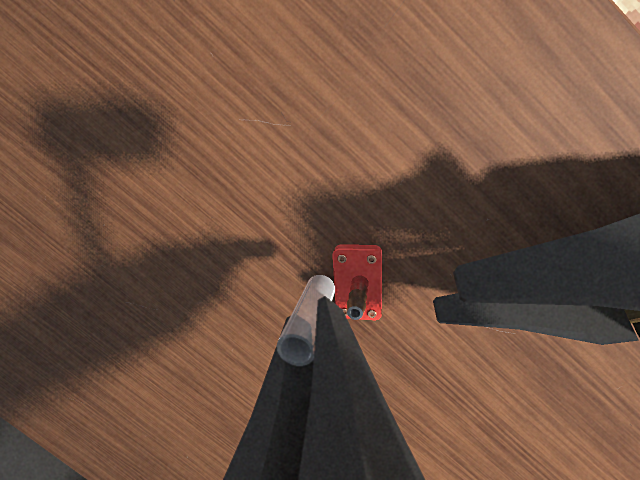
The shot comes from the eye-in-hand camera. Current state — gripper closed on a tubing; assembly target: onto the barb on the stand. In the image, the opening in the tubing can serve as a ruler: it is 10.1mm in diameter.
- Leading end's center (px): [321, 287]
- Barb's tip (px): [355, 313]
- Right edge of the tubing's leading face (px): [334, 291]
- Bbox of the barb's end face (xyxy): [347, 306, 363, 319]
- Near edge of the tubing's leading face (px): [324, 275]
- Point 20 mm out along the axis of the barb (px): [350, 341]
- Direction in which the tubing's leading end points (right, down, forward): [0.21, -0.36, 0.91]
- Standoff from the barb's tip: 7.7 mm
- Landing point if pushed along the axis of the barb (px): [324, 278]
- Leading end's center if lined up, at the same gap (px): [353, 323]
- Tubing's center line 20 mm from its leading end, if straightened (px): [310, 314]
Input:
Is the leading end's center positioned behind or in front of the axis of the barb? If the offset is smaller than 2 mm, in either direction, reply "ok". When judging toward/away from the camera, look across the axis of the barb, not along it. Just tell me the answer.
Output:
In front
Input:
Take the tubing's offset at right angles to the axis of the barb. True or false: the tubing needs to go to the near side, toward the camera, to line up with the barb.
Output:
False
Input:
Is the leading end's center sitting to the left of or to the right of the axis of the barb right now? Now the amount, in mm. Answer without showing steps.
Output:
17.9 mm left
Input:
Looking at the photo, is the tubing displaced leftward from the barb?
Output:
Yes
